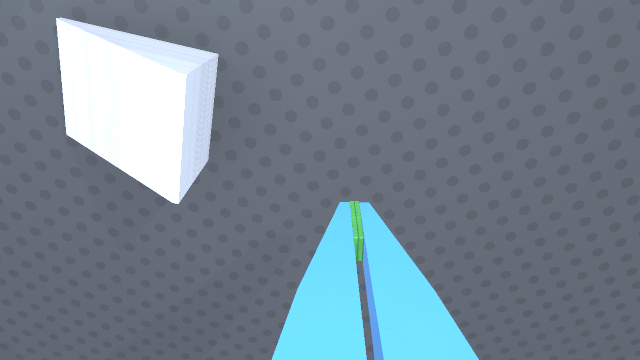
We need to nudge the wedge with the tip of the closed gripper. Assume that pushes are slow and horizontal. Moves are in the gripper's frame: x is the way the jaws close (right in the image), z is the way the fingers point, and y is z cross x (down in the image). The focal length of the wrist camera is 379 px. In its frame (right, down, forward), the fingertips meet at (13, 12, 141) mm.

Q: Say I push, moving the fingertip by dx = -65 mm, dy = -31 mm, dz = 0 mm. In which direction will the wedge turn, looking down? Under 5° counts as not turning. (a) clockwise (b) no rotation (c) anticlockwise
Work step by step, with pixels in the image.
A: The push goes from (353, 211) to (164, 132).
In the image, it goes mostly left.
The center of mass is at (148, 108). Projected to the push's height, it's at (133, 119).
The push's line passes through the center of mass.
Pushing left, through the center of mass, slides it with almost no turn.
Answer: b

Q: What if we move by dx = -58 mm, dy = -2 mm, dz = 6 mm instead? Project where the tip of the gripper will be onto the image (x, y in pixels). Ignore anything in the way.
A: (201, 197)

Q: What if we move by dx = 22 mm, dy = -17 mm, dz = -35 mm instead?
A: (447, 227)

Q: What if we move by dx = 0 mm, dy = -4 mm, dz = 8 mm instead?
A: (352, 192)

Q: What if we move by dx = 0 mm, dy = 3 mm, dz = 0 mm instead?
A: (353, 218)
